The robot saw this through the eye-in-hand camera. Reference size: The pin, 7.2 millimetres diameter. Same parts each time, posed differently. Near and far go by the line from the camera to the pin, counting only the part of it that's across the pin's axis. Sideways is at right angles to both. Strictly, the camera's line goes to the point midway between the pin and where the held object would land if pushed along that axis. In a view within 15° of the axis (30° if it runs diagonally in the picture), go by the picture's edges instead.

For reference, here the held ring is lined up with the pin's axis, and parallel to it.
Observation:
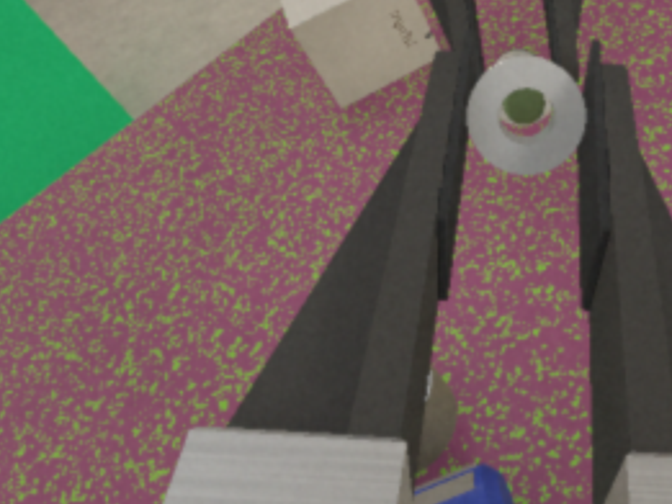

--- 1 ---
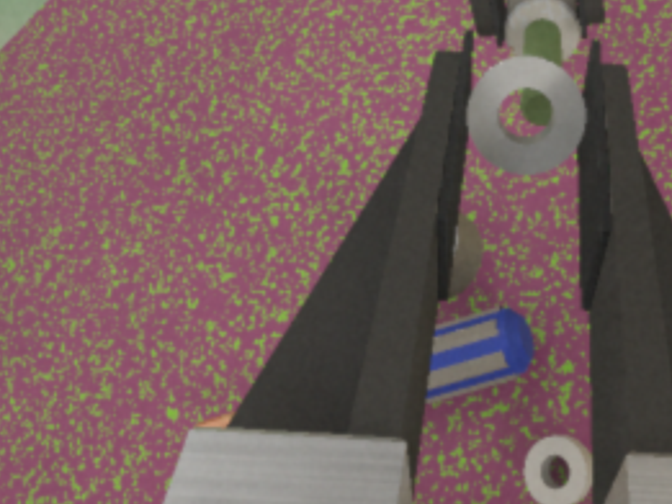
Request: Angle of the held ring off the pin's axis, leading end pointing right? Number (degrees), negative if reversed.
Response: -2
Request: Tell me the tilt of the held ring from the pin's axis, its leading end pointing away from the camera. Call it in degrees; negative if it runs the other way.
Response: 24
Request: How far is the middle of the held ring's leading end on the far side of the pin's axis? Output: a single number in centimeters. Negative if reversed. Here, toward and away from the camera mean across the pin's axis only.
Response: -0.2
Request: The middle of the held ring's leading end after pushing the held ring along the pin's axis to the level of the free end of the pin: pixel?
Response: [525, 97]

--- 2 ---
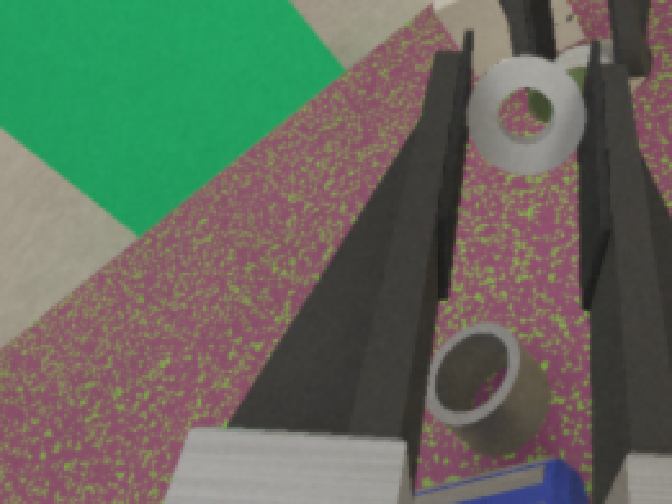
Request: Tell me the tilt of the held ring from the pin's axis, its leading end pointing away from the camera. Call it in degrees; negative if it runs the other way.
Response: 15
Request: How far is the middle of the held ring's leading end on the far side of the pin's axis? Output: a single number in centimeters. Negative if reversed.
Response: 0.2
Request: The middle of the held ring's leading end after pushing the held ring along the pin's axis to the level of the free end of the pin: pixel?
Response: [533, 106]

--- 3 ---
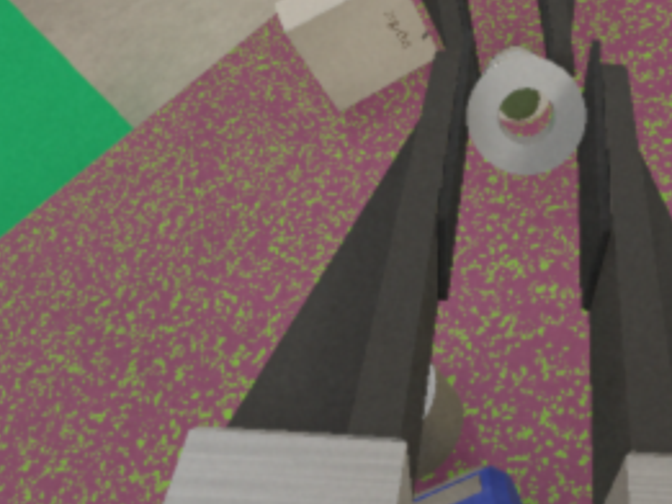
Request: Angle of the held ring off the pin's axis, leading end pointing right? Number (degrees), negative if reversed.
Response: 0
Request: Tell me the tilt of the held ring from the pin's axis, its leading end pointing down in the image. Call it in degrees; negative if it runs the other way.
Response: 0
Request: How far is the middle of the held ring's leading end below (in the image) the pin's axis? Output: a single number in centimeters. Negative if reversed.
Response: 0.1
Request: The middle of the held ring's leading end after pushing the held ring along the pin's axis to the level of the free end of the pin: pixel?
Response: [524, 105]

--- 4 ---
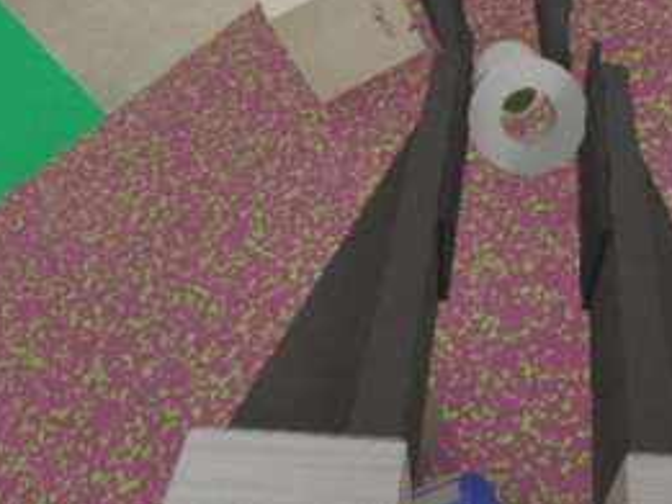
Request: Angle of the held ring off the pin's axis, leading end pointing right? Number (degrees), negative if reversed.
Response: -2
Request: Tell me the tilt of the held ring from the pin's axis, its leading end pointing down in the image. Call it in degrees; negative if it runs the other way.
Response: 0
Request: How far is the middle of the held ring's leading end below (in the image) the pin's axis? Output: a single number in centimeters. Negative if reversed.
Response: 0.3
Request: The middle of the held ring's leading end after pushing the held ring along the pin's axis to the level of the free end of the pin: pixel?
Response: [522, 108]

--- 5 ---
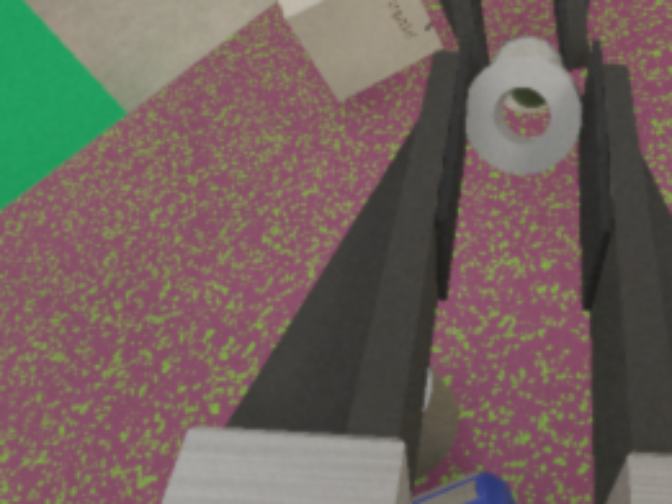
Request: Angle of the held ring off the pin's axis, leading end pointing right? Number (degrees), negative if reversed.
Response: 8
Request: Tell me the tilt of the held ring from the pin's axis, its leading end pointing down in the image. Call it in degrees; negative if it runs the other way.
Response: 1
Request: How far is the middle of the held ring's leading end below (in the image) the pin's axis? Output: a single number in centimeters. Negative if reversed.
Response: 0.4
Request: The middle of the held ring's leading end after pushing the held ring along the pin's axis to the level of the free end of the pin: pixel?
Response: [528, 109]

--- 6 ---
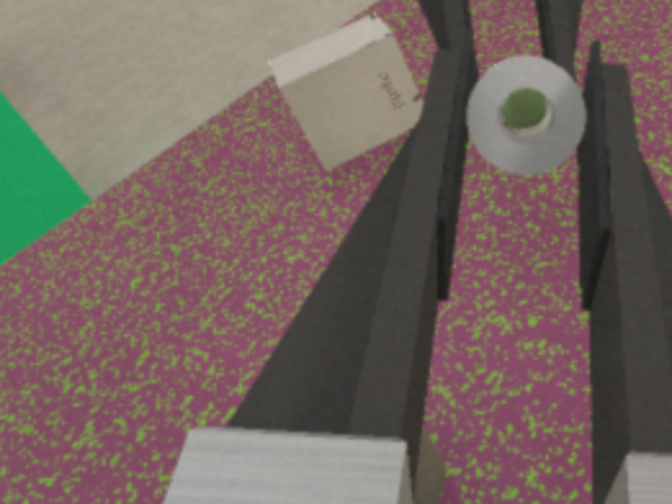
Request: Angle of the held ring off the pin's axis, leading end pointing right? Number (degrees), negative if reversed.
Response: 2
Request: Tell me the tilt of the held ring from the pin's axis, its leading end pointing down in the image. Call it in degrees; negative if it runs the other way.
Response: -8
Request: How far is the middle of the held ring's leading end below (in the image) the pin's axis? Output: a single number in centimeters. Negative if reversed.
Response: 0.1
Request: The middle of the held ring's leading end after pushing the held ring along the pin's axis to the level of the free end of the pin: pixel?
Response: [522, 112]

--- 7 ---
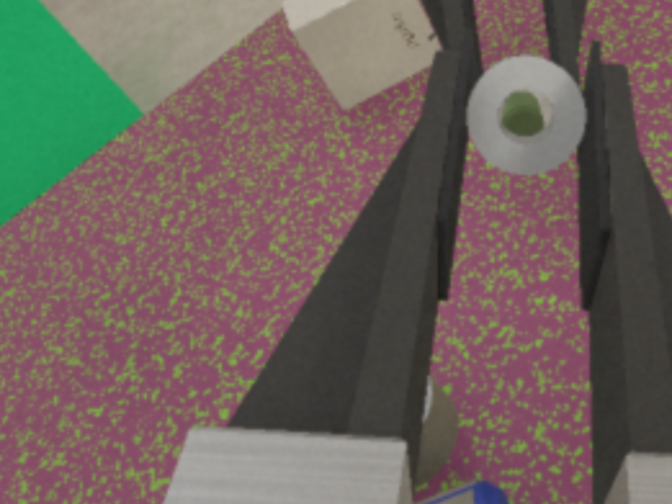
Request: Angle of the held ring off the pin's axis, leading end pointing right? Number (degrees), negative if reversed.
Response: -1
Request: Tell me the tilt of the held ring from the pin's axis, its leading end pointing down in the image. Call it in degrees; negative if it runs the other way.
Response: 1
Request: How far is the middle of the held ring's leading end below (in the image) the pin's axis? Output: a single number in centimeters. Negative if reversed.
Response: -0.4
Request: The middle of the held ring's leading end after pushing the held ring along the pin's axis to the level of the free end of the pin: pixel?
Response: [524, 105]
